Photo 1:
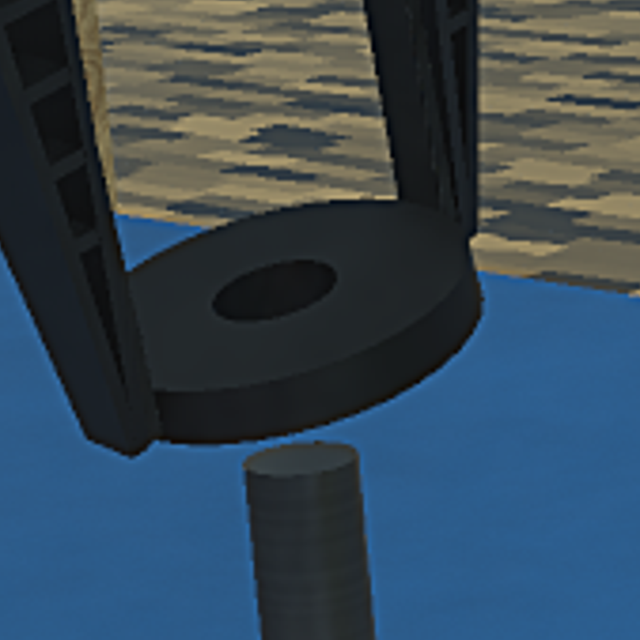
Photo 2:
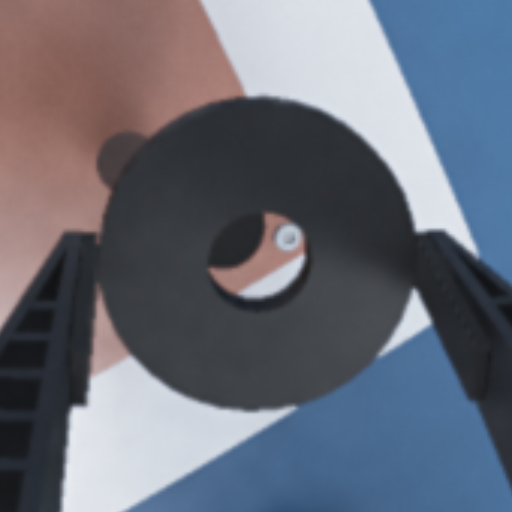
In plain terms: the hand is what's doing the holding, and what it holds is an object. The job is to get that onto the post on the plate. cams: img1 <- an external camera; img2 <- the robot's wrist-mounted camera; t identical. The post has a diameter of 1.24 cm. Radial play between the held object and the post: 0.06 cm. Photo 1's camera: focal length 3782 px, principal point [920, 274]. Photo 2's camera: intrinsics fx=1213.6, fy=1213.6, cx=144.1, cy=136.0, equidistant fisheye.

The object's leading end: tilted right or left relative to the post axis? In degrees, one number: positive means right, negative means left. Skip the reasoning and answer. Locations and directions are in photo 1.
9.4

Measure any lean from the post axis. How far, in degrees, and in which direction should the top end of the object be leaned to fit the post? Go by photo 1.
9.4° to the right

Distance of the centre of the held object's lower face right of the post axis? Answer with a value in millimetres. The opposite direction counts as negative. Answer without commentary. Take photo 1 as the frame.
0.1

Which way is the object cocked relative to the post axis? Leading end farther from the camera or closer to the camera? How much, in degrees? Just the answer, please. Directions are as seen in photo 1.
Farther, 11.1°
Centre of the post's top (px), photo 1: [300, 458]
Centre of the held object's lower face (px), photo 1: [290, 344]
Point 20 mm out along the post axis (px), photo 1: [283, 279]
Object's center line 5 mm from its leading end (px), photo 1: [279, 304]
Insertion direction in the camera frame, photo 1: [0.05, 0.97, 0.25]
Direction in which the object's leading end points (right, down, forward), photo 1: [0.18, 0.88, 0.45]
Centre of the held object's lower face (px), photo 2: [255, 249]
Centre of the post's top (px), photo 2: [225, 228]
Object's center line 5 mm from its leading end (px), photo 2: [258, 259]
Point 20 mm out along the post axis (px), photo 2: [273, 260]
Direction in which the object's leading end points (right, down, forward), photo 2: [0.00, -0.18, 0.98]
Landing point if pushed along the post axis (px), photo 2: [225, 229]
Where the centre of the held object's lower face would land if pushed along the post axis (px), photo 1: [301, 458]
